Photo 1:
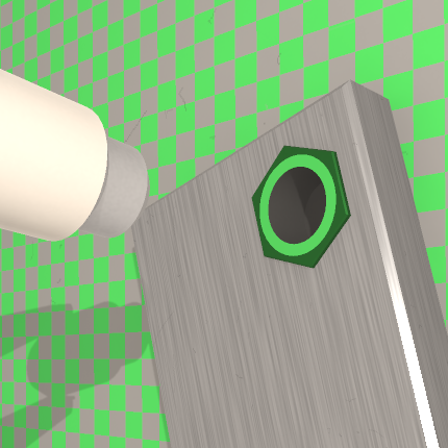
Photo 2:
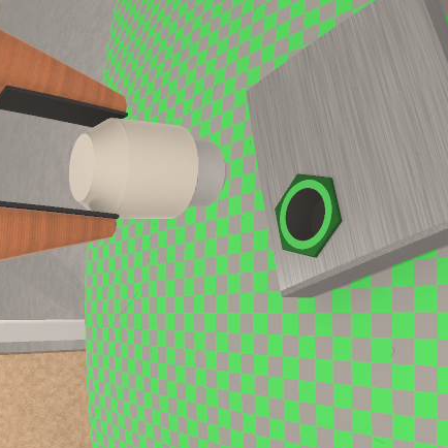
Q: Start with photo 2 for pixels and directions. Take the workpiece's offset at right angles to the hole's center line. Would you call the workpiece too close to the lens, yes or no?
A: Yes
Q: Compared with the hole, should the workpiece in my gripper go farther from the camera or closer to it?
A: It should go farther from the camera.
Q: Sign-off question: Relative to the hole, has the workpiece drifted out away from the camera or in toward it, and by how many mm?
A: In toward the camera, 3.3 mm
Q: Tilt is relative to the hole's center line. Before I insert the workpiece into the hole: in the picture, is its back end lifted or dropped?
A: Dropped
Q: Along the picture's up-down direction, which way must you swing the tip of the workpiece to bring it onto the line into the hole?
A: Downward
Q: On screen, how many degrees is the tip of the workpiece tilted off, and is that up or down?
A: 6°, up
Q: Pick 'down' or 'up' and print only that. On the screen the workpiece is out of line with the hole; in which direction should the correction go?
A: down
